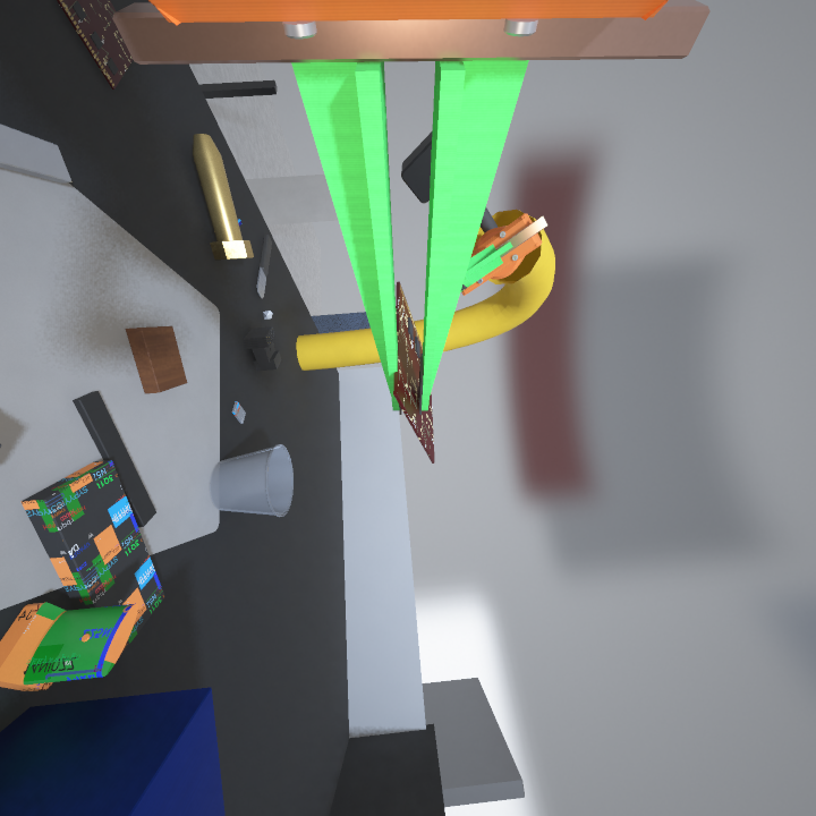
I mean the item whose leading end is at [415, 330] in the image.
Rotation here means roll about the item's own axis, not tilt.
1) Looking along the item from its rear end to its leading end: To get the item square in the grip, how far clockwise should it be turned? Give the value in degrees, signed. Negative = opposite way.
15.5
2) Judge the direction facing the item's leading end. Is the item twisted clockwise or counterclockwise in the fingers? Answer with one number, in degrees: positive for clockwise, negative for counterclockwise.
15.5
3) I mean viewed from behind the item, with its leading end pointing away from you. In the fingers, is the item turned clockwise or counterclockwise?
Counterclockwise
